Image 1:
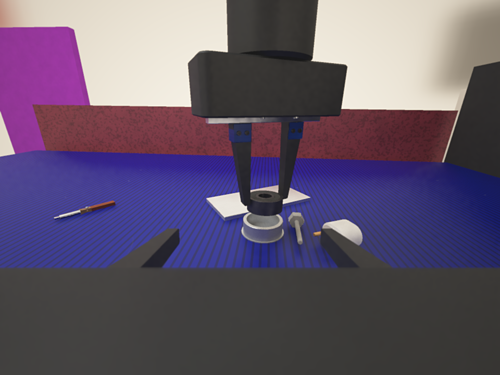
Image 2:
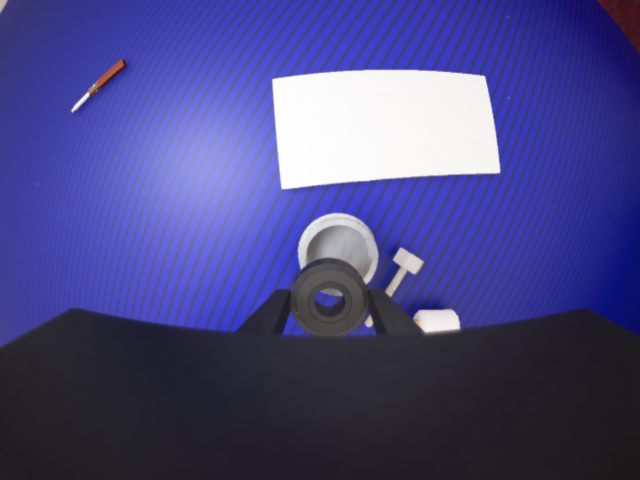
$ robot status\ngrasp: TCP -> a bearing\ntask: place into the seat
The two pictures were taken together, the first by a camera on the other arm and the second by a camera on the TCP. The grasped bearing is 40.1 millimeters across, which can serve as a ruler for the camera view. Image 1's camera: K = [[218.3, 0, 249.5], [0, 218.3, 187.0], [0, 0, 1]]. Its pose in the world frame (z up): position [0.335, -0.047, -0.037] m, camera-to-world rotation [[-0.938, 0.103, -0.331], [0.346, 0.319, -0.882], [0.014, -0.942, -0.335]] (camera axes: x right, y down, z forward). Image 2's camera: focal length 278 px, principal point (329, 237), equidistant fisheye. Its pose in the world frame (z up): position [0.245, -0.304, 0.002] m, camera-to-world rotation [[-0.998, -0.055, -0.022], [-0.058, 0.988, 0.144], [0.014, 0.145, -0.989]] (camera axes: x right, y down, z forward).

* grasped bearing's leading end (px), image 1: (264, 208)
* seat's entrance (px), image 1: (263, 218)
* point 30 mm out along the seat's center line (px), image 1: (263, 196)
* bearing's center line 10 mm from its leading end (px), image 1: (264, 200)
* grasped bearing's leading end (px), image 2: (328, 293)
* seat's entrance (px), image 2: (338, 258)
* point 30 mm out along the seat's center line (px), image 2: (341, 271)
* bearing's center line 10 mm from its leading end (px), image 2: (329, 299)
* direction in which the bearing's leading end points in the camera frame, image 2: [-0.04, -0.11, 0.99]
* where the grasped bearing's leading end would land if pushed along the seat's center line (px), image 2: (328, 281)
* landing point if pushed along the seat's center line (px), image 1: (263, 225)

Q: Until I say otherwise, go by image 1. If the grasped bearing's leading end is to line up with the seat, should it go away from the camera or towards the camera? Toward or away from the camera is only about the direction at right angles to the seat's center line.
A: away

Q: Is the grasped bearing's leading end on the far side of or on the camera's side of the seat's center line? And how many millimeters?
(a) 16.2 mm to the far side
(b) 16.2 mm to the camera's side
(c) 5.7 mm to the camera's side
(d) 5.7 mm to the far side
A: b

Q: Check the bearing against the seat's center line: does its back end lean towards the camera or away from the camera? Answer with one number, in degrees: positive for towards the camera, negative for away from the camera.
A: -3

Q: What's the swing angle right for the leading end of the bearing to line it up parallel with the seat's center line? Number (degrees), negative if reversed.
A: +1
